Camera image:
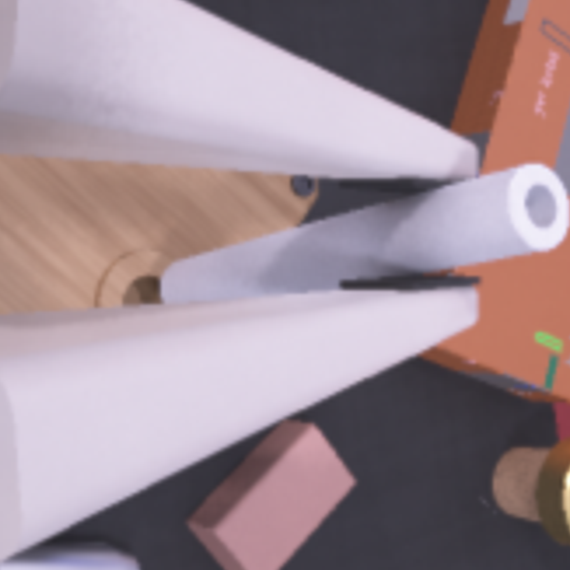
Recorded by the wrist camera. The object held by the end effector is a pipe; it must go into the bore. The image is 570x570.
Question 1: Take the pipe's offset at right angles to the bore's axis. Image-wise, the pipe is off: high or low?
High

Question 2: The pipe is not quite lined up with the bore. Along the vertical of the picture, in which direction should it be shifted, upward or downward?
Downward

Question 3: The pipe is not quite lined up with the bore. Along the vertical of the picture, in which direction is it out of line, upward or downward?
Upward

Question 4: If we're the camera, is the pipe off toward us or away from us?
away from us

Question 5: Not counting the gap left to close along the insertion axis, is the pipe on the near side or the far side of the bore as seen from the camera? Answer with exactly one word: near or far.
far

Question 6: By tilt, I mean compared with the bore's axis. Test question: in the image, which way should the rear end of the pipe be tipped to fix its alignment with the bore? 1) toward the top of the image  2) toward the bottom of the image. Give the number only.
2
